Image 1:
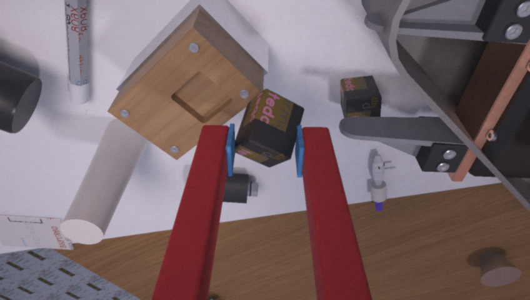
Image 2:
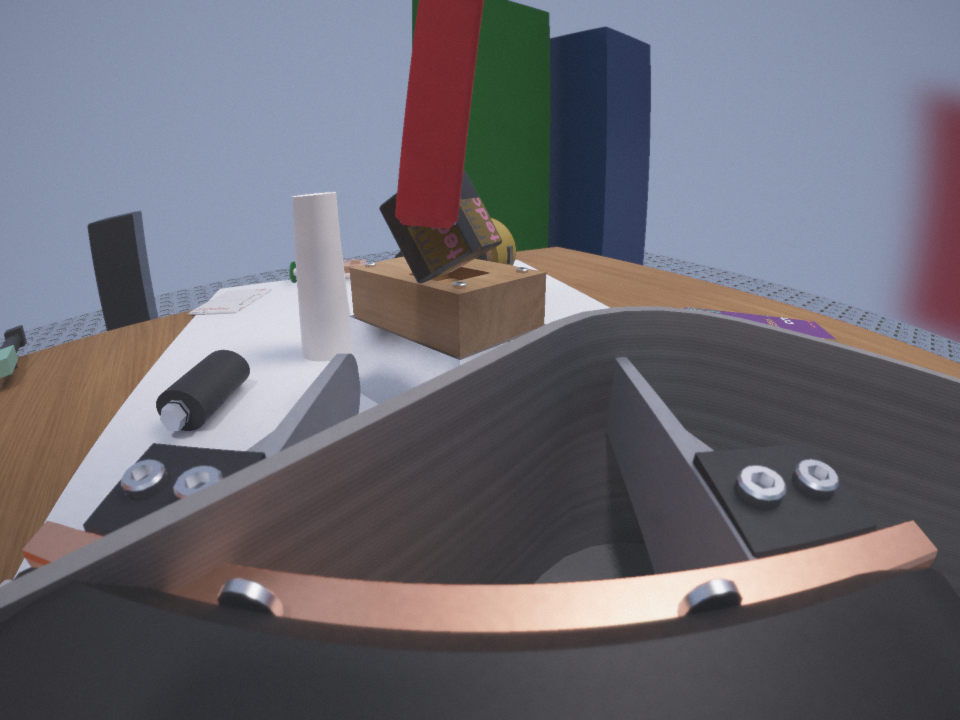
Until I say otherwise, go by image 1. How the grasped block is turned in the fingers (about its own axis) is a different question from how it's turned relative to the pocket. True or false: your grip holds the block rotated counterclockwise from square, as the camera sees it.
False
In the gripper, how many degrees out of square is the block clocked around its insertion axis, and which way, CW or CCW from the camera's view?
26° CW
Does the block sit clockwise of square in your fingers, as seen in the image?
Yes
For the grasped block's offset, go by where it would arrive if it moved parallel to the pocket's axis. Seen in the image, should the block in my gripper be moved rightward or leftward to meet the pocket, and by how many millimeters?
Leftward, 30.1 mm
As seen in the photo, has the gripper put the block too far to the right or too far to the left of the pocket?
It has put it too far to the right.
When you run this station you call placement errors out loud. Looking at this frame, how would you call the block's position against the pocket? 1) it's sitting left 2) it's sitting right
2
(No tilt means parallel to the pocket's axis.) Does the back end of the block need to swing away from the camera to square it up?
No
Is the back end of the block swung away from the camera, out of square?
Yes
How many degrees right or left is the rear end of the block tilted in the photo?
11° left.
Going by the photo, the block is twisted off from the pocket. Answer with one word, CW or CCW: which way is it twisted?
CCW
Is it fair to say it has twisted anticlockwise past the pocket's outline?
Yes
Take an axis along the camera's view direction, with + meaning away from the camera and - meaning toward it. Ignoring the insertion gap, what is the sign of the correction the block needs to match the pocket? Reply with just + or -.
+
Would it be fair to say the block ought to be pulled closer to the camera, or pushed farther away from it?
pushed
